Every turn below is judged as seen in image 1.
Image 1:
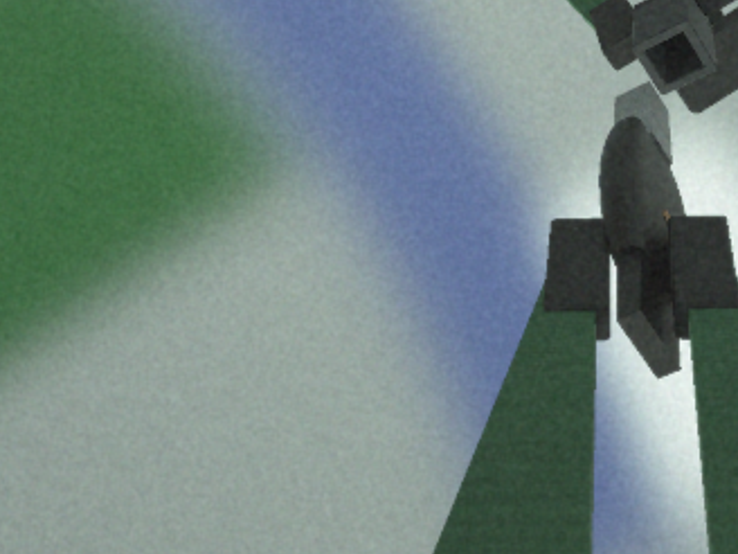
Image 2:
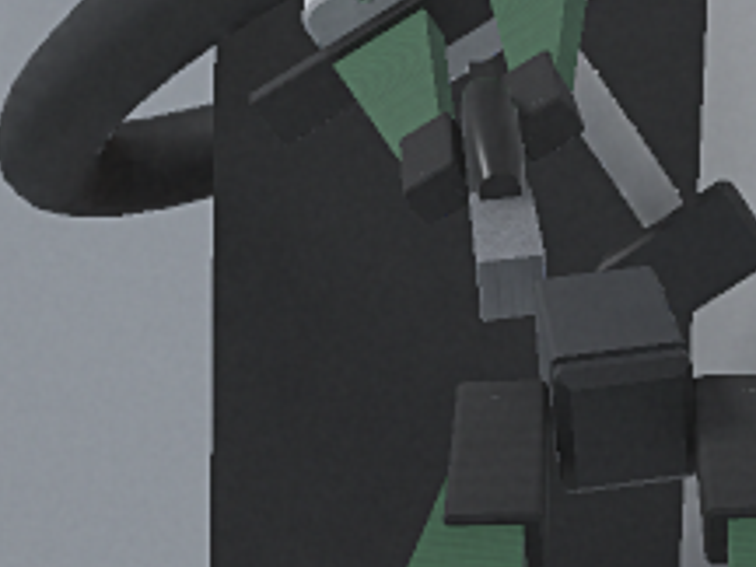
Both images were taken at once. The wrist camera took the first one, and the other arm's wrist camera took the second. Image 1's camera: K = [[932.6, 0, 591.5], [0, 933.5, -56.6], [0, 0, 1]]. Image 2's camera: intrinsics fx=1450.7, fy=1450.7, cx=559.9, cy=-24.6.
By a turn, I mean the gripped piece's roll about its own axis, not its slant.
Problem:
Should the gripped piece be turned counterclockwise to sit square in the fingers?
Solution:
no

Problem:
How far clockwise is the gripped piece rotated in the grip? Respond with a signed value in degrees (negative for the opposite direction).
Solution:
-27
